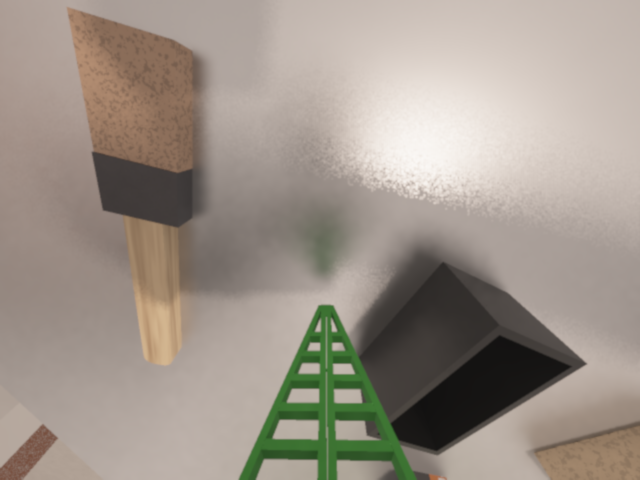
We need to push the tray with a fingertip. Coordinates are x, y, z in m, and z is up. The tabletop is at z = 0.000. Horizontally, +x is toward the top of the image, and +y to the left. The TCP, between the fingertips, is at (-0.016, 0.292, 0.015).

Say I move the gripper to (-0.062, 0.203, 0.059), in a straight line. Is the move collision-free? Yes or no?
No
